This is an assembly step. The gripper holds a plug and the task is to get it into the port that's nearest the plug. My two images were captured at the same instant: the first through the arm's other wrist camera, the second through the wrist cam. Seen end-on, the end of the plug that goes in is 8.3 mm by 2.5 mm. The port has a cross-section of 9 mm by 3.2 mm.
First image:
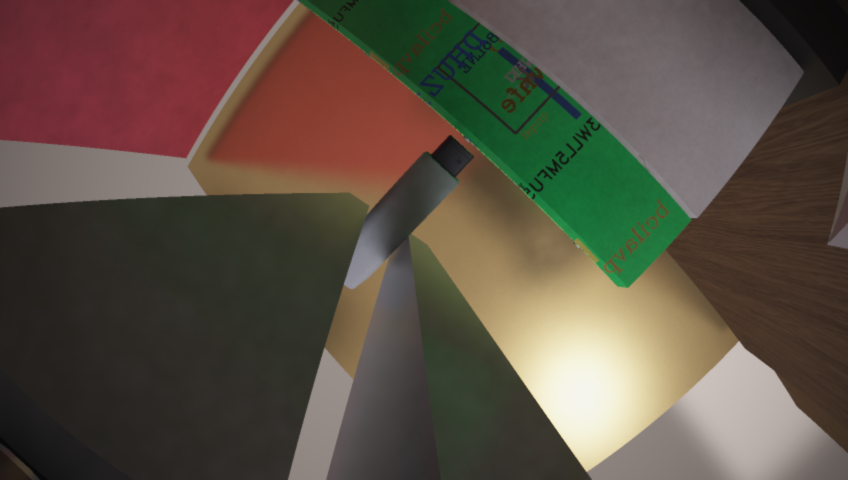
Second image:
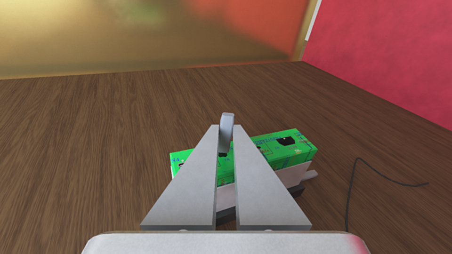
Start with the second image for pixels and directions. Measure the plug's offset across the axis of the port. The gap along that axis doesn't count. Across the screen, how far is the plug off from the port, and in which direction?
0.7 mm to the left
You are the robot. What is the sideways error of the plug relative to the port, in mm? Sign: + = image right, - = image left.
-0.7 mm
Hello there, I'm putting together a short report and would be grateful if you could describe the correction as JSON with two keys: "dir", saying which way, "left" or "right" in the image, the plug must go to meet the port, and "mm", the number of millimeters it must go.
{"dir": "right", "mm": 0.7}
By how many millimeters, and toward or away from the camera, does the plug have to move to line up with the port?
2.8 mm away from the camera.
